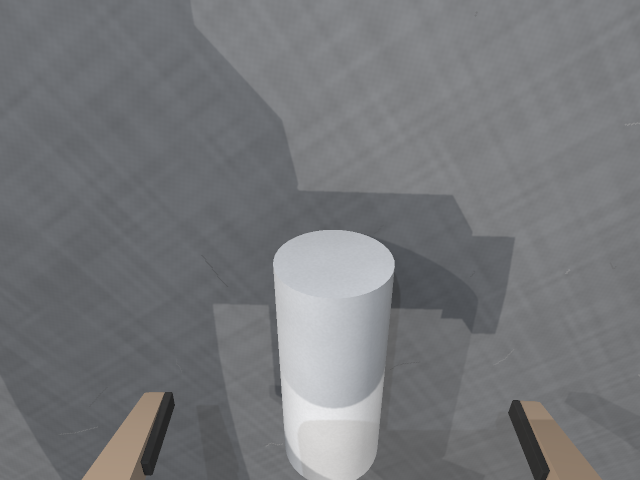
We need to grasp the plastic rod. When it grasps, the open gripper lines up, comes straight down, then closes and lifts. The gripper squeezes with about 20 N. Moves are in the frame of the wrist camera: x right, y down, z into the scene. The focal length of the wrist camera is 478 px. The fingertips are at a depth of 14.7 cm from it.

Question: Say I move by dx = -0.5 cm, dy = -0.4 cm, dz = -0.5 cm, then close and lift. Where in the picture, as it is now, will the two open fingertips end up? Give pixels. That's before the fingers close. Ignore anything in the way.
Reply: (153, 390) and (500, 398)

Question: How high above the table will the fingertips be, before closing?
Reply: 2.8 cm

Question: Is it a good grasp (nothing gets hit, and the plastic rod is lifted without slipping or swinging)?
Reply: No.
